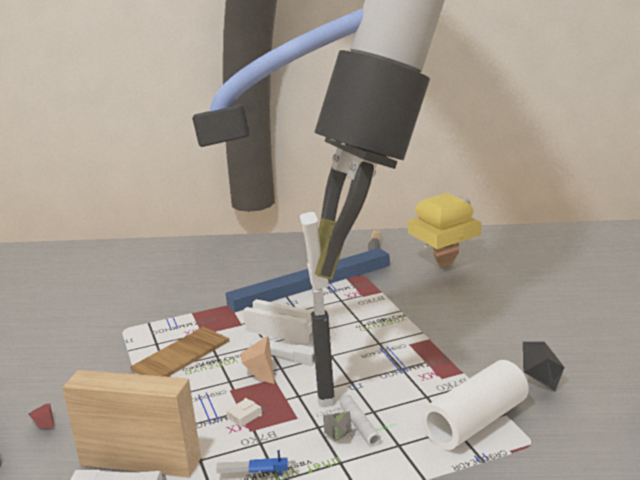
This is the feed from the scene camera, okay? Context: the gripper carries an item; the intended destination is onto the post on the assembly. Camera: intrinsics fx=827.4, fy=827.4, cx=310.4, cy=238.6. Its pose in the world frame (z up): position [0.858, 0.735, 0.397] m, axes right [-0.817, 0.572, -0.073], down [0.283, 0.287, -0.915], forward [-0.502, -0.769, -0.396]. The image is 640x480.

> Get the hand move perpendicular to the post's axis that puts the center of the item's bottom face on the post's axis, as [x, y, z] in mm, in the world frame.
[3.4, 1.7, 0.0]
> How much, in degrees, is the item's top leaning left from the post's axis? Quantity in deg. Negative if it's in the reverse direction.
4
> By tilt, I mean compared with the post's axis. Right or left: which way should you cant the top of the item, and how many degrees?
Right, 4 degrees
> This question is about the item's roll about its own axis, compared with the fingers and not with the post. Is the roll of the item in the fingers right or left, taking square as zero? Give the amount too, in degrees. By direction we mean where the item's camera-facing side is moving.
Hard to tell from this view: probably between 21° left and 10° right. A closer look or another angle would help.
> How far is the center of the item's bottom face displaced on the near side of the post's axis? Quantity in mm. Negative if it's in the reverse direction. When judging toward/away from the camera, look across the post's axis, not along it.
-3.3
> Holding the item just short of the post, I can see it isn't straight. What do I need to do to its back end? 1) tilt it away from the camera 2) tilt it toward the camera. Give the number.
1
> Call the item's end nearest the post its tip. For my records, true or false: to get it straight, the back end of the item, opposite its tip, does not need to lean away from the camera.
False
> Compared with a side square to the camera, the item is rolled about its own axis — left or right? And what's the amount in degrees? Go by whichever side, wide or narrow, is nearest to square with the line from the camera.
Can't tell exactly from this view: probably between 7° left and 23° right. I'd look again from closer, or from another side.
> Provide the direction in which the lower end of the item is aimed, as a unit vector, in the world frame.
[-0.19, -0.16, -0.97]
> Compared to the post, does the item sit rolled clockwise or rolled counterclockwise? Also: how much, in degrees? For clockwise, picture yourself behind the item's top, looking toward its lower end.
Can't tell exactly from this view: somewhere between 2° clockwise and 28° counterclockwise. A closer look or another angle would help.
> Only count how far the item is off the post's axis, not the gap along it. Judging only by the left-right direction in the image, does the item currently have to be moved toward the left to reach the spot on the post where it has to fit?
Yes
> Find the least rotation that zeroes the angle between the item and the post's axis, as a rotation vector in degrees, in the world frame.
[9, -11, 0]
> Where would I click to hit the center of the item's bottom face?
(319, 283)
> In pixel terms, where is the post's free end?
(317, 288)
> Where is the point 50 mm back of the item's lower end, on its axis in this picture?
(311, 233)
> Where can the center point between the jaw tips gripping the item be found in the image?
(319, 271)
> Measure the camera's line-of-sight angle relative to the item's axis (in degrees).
50°
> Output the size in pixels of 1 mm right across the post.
1.3
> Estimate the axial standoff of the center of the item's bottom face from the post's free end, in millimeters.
2.0 mm
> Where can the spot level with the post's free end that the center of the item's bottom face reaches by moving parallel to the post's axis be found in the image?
(319, 286)
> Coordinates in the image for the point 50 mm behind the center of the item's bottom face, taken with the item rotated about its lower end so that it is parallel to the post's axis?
(315, 224)
